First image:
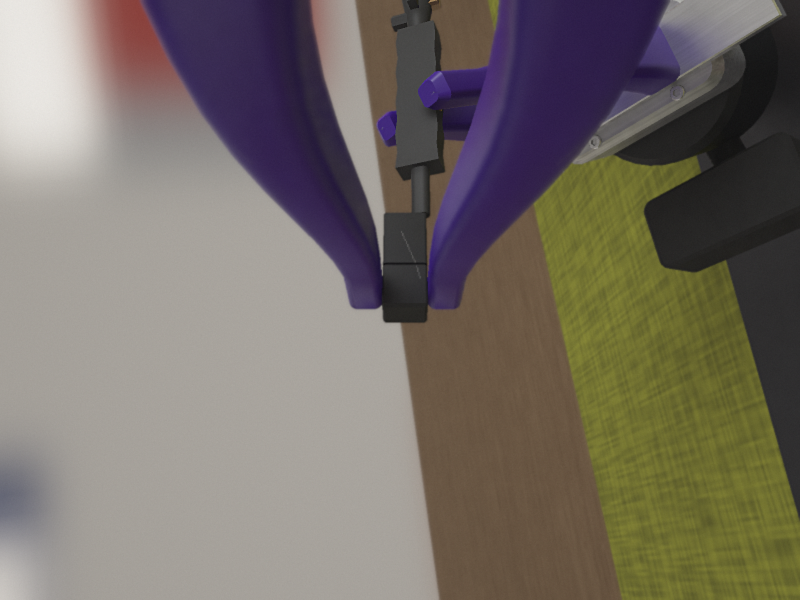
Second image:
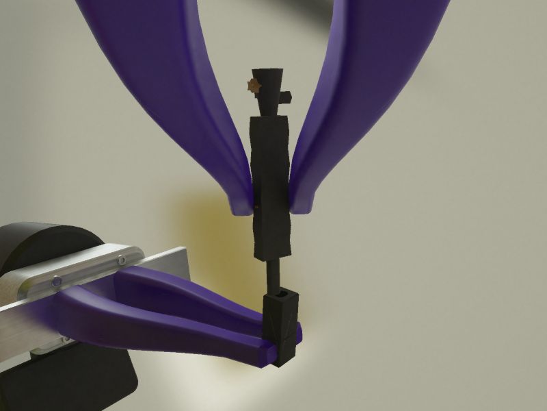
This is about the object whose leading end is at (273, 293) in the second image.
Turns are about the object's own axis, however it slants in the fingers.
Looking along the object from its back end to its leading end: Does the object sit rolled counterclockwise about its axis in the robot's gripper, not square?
yes
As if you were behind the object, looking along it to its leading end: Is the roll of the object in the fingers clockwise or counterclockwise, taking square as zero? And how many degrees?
counterclockwise, 32°
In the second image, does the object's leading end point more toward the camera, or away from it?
away
